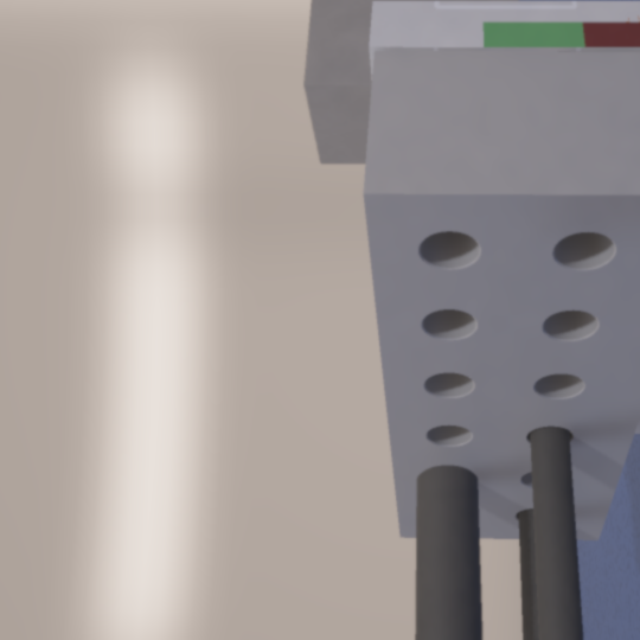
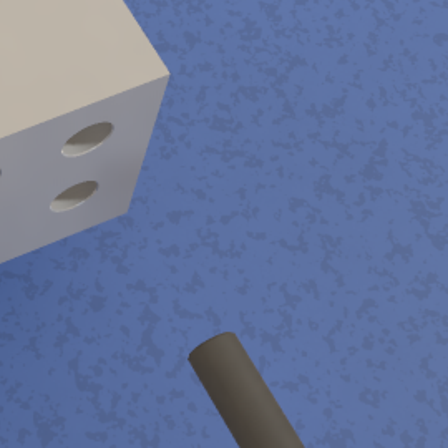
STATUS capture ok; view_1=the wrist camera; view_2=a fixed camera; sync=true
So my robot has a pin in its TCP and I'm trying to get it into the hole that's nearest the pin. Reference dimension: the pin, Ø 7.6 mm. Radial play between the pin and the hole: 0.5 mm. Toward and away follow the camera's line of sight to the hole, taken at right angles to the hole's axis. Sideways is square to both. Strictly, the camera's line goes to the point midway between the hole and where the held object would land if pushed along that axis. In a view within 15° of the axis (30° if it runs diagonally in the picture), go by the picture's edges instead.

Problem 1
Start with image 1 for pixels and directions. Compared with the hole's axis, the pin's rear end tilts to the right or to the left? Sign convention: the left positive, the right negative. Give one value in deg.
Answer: -1
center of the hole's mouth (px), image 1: [449, 251]
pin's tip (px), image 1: [447, 477]
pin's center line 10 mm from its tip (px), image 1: [448, 555]
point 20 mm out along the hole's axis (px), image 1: [448, 370]
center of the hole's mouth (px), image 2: [87, 139]
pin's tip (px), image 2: [210, 344]
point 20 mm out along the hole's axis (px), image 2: [152, 250]
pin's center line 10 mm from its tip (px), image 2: [249, 410]
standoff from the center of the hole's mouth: 3.55 cm
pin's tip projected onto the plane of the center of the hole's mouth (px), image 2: [89, 138]
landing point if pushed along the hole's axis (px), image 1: [449, 249]
